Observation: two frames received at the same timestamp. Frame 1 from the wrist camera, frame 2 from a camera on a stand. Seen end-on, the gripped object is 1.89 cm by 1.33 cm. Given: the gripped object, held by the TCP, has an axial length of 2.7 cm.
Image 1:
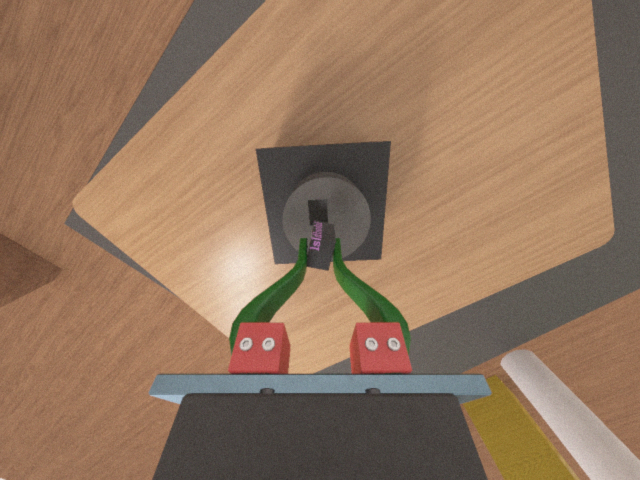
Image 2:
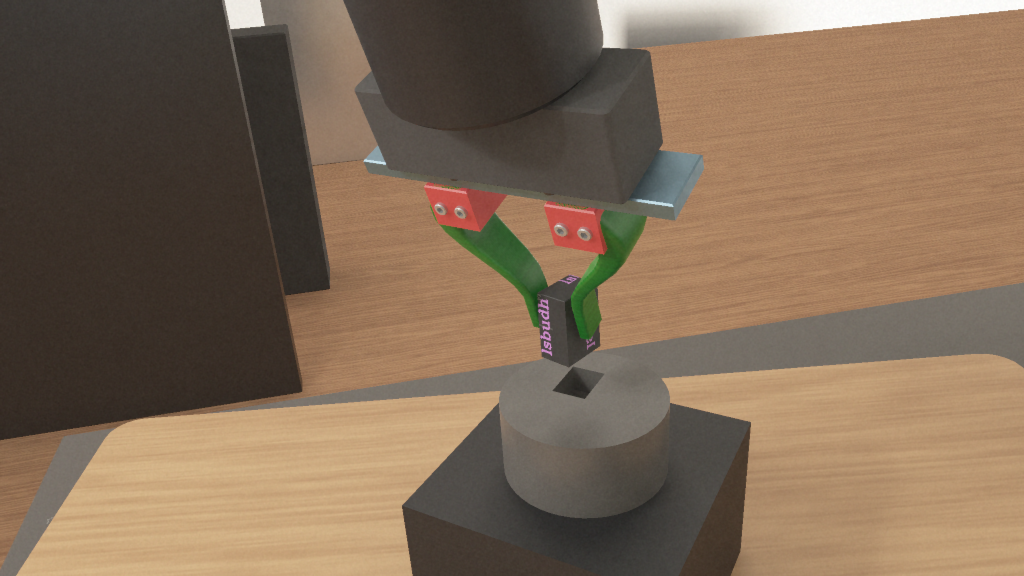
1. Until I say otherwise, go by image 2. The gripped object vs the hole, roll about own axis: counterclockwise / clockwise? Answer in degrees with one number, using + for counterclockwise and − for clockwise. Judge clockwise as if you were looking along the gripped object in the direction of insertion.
-14
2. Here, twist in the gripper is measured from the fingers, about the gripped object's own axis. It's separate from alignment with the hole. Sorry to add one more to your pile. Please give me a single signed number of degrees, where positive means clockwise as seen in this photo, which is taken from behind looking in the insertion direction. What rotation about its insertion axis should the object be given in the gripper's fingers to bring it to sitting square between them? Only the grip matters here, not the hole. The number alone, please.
-11
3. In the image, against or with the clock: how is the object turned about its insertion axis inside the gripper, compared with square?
with the clock
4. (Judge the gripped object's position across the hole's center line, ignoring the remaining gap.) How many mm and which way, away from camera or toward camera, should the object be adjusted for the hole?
9.3 mm away from the camera.
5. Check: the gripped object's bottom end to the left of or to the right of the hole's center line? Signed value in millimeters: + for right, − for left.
-2.6
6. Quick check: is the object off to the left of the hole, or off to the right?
It's off to the left.
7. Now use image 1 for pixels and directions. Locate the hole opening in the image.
(318, 212)
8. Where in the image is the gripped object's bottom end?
(321, 235)
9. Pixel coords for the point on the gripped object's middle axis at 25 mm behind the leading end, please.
(320, 252)
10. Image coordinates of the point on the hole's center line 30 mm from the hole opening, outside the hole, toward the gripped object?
(317, 227)
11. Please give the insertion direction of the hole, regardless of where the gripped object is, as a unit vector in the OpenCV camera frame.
[0.00, -0.42, 0.91]
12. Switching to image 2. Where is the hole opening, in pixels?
(578, 382)
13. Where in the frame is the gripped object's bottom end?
(571, 352)
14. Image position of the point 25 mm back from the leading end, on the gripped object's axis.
(567, 293)
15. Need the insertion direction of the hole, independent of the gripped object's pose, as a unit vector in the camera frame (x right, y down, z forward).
[0.06, 0.89, 0.44]
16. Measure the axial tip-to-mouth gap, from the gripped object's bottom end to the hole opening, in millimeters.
19.8 mm
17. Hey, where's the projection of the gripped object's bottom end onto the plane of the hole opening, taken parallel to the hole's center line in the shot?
(572, 395)
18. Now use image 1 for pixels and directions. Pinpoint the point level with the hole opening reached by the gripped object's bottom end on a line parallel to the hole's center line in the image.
(321, 224)
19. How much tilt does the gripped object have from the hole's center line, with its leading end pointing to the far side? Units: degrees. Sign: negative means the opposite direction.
0
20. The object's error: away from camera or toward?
Away from the camera.
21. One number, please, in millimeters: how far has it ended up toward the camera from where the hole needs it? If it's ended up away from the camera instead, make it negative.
-9.4 mm
